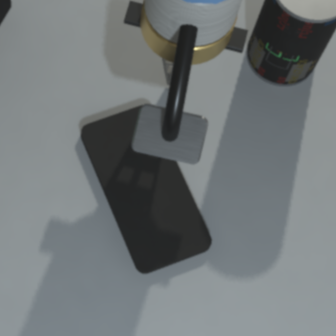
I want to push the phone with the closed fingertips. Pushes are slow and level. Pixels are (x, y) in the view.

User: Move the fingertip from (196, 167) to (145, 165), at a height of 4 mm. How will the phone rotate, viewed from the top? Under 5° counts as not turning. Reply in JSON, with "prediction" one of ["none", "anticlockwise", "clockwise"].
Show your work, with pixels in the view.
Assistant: In the view, it goes mostly left.
The center of mass is at (144, 186).
The push's line passes above the center of mass.
Pushing left, above the center of mass, turns it counterclockwise.
Answer: {"prediction": "anticlockwise"}
